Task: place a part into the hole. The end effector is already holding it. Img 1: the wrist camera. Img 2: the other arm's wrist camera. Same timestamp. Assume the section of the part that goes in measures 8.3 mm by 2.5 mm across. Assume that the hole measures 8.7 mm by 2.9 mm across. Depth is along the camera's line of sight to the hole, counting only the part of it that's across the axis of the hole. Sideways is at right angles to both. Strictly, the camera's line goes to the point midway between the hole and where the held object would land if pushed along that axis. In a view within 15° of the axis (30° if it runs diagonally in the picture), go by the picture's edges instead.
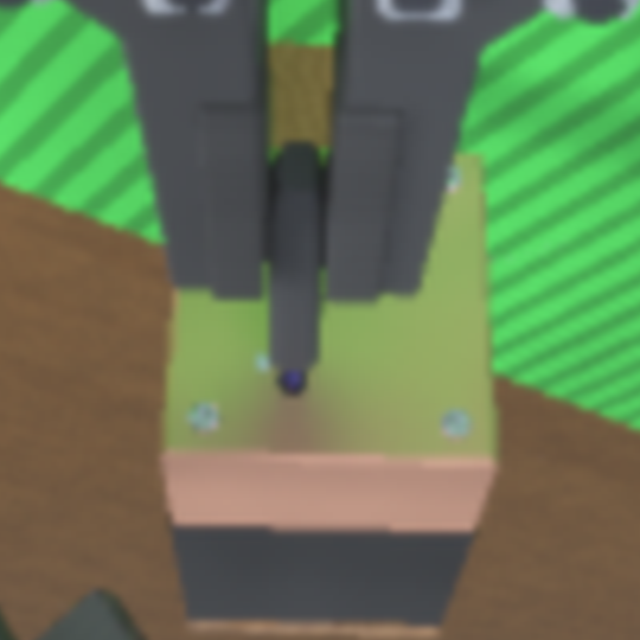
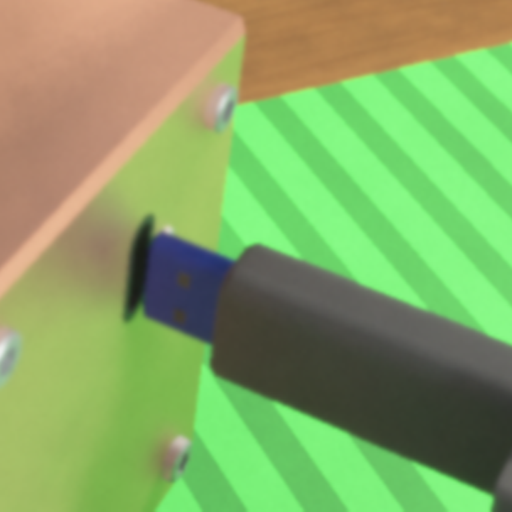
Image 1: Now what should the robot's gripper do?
It's lined up and straight, so slide it straight in.

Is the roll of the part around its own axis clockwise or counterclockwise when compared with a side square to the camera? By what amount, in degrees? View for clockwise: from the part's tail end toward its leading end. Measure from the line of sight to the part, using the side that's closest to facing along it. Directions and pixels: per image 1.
Hard to tell from this view: probably between 16° clockwise and 12° counterclockwise. I'd look again from closer, or from another side.
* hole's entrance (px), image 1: [293, 363]
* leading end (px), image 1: [293, 360]
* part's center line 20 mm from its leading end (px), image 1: [295, 287]
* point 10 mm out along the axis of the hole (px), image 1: [294, 329]
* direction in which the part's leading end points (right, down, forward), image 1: [0.01, 0.47, 0.88]
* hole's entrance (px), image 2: [138, 268]
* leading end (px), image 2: [151, 273]
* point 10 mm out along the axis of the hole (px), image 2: [252, 315]
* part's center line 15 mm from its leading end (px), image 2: [325, 346]
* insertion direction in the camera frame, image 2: [-0.89, -0.28, 0.35]
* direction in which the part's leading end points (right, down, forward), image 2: [-0.89, -0.28, 0.35]
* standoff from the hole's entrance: 1.2 mm
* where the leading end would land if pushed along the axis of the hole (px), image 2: [138, 267]
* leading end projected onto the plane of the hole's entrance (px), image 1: [293, 364]
